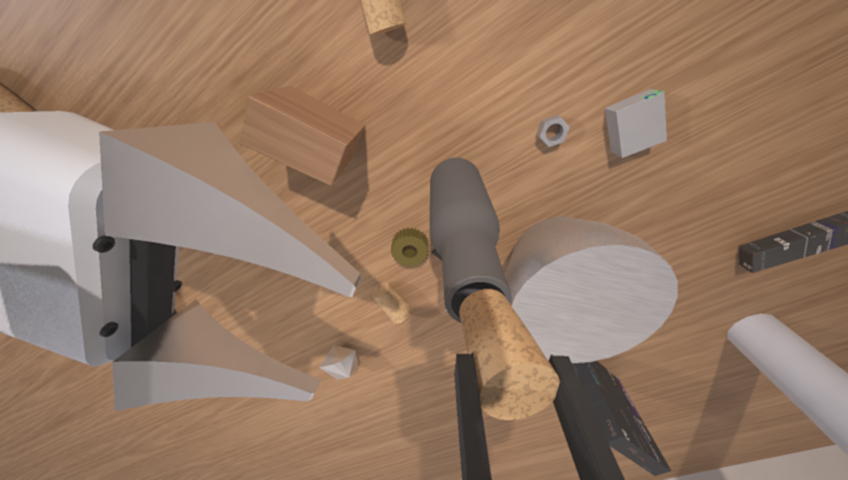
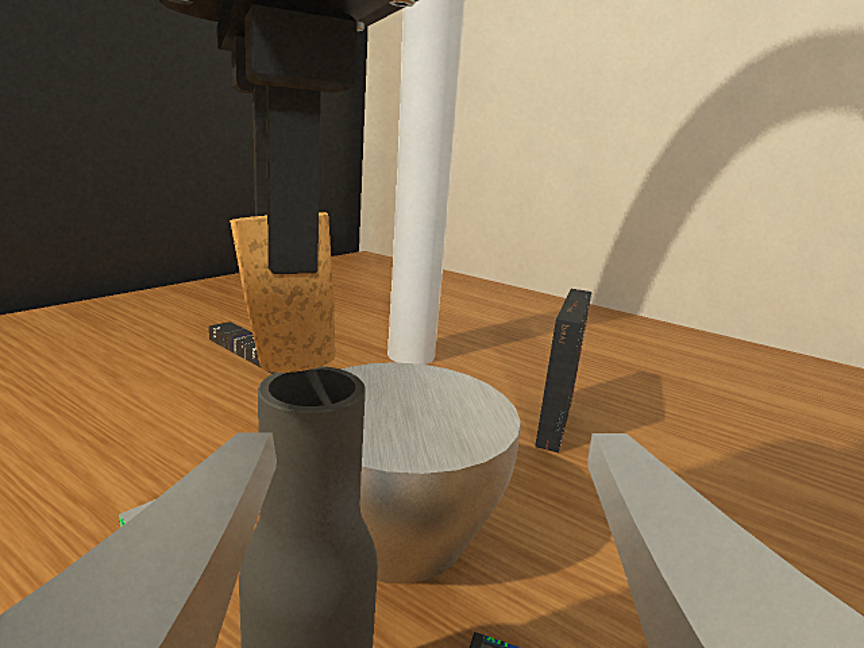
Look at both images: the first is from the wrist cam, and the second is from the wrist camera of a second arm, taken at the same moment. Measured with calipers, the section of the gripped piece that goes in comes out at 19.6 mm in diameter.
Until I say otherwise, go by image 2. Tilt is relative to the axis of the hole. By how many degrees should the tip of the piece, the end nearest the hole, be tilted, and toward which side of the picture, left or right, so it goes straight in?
7° to the left

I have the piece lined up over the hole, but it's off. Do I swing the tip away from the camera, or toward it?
Away from the camera.

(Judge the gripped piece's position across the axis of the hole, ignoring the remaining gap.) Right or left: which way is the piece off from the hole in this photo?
It's off to the left.

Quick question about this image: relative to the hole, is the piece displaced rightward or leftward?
It's displaced leftward.
